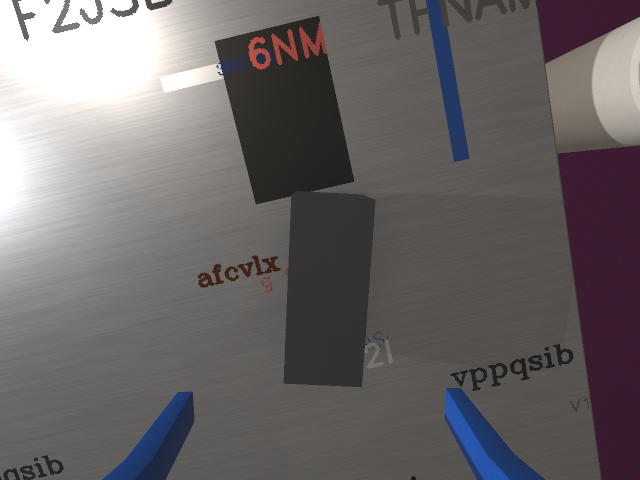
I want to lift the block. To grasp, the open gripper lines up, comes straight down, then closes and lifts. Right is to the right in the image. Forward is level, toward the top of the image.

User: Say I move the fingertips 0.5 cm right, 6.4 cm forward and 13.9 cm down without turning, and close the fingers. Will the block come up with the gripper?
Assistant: No.

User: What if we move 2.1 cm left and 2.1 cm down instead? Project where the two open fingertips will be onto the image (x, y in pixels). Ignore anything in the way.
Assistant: [152, 372] and [365, 370]

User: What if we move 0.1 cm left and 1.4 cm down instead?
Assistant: [202, 382] and [427, 379]

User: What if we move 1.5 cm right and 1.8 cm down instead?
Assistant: [255, 376] and [472, 373]
